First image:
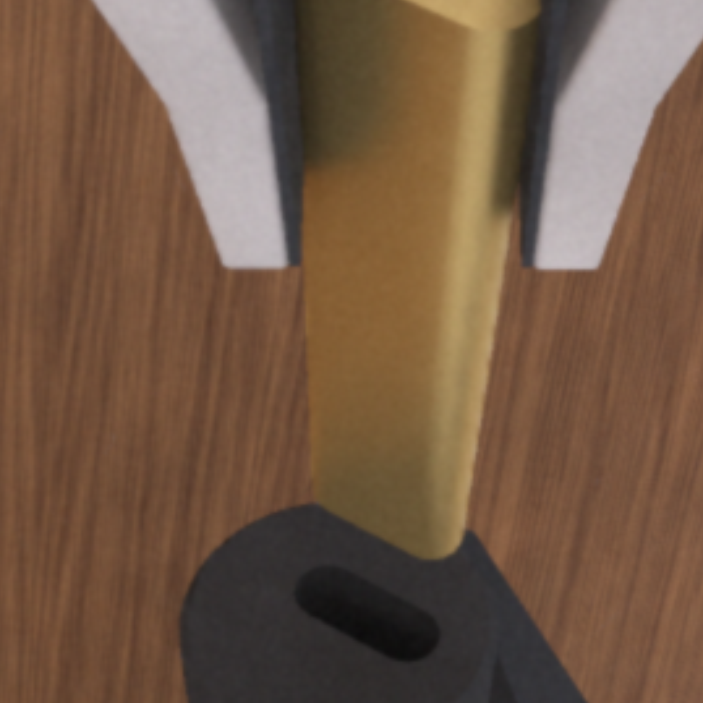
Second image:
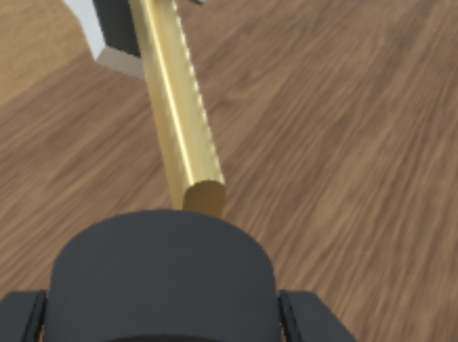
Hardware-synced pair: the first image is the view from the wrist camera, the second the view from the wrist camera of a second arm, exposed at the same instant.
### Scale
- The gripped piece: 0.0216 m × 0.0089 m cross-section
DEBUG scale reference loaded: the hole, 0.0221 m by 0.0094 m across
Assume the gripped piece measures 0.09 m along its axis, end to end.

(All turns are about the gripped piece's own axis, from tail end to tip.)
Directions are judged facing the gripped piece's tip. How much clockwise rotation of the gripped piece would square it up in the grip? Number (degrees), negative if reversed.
+30
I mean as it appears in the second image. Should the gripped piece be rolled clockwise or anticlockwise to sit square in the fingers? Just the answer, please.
Clockwise
